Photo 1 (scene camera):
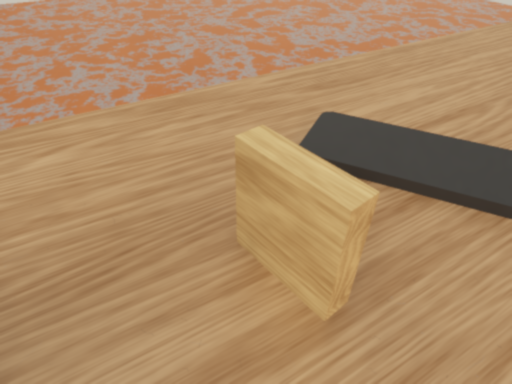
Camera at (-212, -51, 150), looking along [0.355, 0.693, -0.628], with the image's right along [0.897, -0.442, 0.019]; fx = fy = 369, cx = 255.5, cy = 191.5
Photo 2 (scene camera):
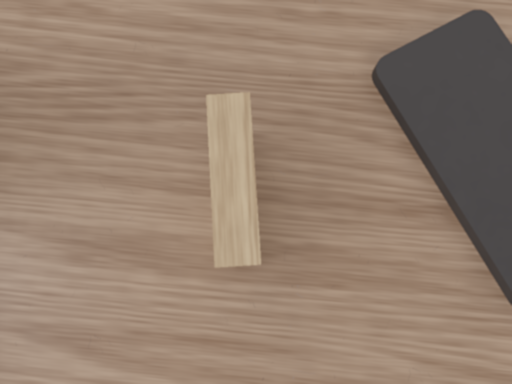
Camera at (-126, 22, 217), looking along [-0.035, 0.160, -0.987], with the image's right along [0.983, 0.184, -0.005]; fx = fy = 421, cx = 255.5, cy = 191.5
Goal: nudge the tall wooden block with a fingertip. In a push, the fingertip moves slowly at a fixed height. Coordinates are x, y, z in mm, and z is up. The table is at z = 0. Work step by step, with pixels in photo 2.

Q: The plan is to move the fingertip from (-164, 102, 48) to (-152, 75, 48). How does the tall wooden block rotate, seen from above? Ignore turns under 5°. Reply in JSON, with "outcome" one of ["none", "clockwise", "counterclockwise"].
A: Center of mass: (237, 191)
Path: (205, 59) to (220, 124)
The line of the push goes through the center of mass.
That leaves almost no lever to turn it.
Answer: {"outcome": "none"}
